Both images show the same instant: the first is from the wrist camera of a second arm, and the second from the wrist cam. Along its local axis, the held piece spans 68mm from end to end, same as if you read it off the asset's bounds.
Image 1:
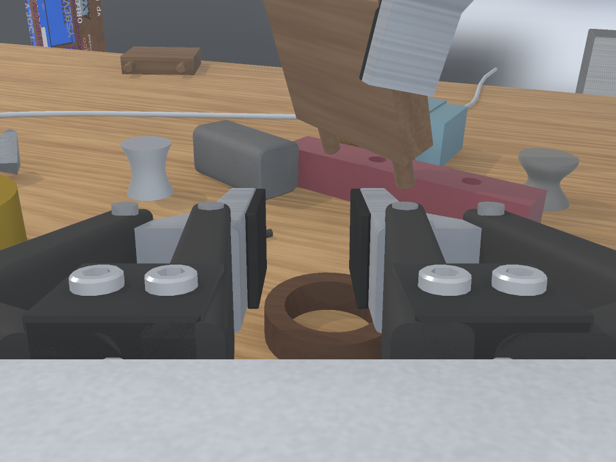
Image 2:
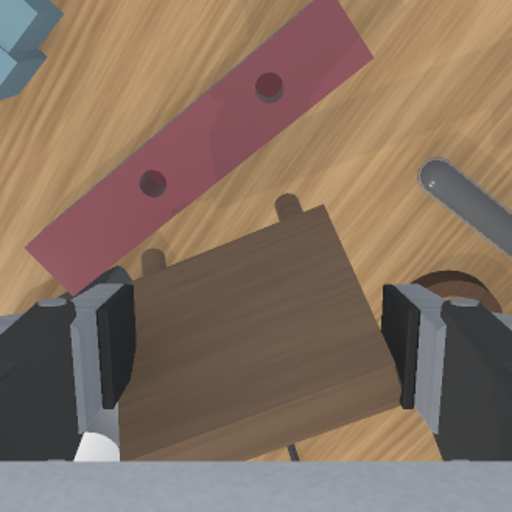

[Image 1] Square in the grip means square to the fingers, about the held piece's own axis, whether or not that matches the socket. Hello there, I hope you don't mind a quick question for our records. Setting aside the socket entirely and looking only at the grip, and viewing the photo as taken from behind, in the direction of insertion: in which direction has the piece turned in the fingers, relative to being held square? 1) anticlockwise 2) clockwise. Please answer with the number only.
1

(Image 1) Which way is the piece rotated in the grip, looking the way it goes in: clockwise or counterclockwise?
counterclockwise

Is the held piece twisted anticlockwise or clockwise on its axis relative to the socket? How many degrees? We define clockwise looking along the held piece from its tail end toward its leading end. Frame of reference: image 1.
17 deg clockwise

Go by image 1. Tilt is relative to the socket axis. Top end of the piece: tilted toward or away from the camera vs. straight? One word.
toward

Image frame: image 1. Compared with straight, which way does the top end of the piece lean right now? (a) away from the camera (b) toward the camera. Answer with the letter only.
b

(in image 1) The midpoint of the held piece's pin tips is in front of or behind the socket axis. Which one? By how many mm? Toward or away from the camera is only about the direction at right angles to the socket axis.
11.9 mm in front

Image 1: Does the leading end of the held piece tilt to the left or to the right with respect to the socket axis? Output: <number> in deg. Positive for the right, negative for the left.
12
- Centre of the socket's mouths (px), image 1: (422, 169)
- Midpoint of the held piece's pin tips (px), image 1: (366, 166)
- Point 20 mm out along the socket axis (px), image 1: (428, 117)
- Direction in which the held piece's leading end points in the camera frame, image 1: [0.23, 0.74, 0.63]
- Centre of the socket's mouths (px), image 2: (209, 137)
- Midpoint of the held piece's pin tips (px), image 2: (218, 230)
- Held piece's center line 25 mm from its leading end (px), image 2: (232, 290)
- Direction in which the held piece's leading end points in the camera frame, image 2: [-0.18, -0.70, 0.69]
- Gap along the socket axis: 3.8 mm
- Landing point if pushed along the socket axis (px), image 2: (219, 226)
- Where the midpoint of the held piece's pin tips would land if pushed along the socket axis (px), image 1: (366, 176)

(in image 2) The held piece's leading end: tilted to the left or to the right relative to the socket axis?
Left
